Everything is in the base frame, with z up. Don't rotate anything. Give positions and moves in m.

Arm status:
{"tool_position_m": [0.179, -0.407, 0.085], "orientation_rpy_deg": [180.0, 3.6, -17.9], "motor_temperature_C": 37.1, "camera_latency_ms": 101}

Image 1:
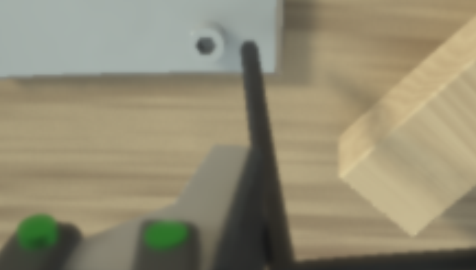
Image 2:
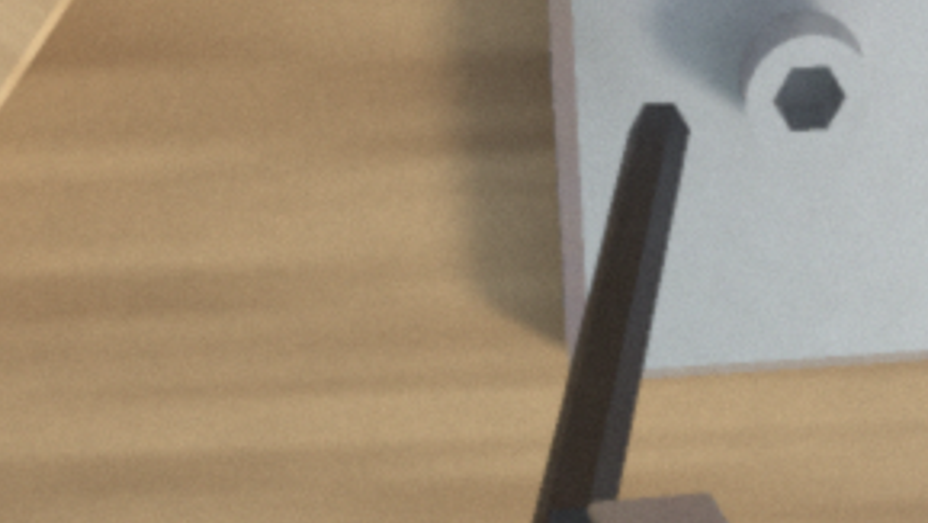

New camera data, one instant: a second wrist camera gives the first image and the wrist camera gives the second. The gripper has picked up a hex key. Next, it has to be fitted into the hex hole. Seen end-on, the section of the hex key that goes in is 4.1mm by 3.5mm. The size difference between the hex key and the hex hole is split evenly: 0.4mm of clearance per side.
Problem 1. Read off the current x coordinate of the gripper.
0.179 m
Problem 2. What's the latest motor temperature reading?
37.1 C
